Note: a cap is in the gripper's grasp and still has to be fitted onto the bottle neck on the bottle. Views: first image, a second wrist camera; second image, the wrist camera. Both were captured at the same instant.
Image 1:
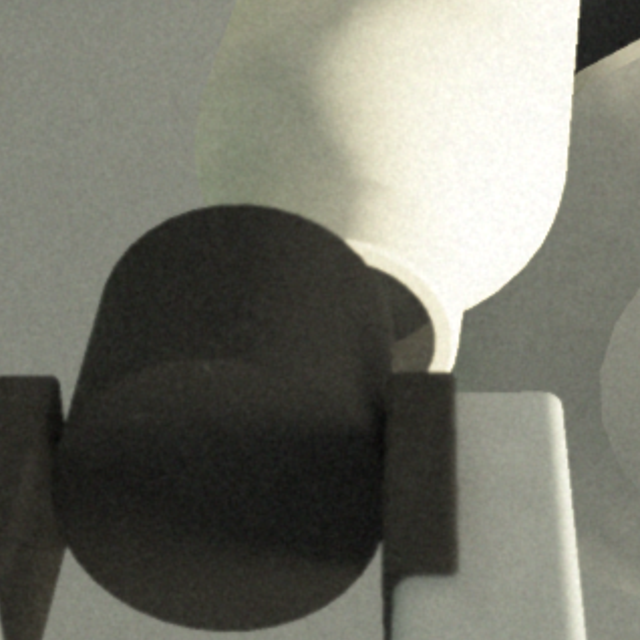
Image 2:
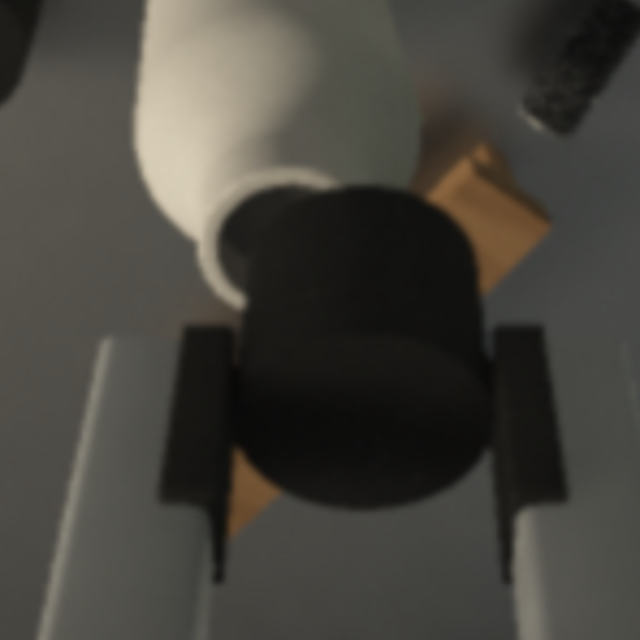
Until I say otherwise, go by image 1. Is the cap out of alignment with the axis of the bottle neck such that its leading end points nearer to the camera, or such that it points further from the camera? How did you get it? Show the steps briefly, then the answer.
Leading end at (245, 333)
20 mm back along its center line: (225, 462)
If it were straight, that would be at (203, 485)
The difference has a component of 25.2 px nearer to the camera
At about 8.94 px/mm, that's 25.2 / 8.94 = 2.8 mm
Its rear end leans asin(2.8 / 20) = 8° that way, so its leading end points further from the camera
Answer: further

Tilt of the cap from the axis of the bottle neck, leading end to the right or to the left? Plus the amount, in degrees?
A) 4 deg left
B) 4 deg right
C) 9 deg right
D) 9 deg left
A

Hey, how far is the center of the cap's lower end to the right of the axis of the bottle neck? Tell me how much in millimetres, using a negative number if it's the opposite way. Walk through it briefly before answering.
Leading end at (245, 333), bottle neck at (340, 336)
Gap along the axis ≈ 3.0 mm
Pushed straight on, it lands at (251, 312)
Its miss has a component of 92.6 px to the left
Scale that way ≈ 11.07 px/mm
Offset = 92.6 / 11.07 = 8.4 mm
Answer: -8.4
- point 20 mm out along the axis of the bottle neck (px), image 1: (308, 486)
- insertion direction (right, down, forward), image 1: [0.12, -0.62, 0.78]
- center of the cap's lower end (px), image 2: (363, 273)
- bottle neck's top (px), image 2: (290, 247)
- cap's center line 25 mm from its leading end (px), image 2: (363, 425)
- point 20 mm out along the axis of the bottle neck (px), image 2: (301, 345)
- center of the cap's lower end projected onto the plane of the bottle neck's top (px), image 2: (360, 260)
